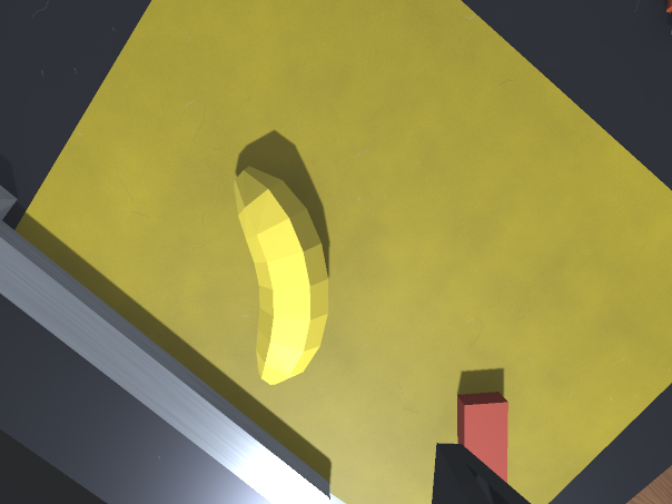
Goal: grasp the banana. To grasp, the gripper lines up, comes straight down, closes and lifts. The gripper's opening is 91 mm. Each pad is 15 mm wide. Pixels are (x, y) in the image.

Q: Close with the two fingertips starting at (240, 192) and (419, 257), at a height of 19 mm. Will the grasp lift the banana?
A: No
